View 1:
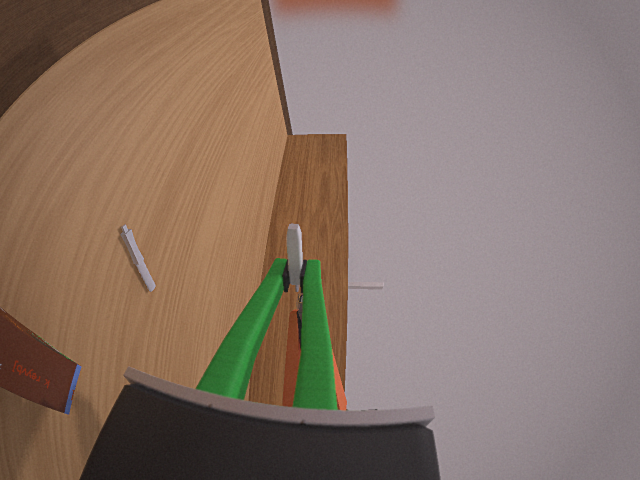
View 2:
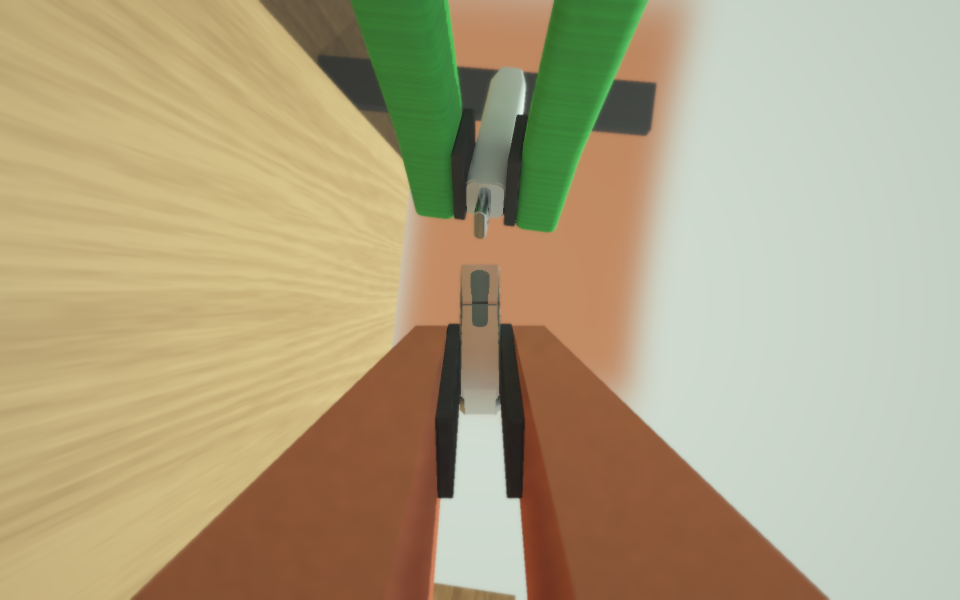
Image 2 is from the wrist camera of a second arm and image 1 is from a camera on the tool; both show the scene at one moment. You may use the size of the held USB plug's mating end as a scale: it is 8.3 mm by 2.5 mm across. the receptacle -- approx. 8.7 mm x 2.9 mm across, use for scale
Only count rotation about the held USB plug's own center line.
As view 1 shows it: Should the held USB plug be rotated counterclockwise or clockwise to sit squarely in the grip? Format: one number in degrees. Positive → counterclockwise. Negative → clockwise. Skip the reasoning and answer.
0
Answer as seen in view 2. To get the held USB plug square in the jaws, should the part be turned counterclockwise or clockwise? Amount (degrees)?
0°
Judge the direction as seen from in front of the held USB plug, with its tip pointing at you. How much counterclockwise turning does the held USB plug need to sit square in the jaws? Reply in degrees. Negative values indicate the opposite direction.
0
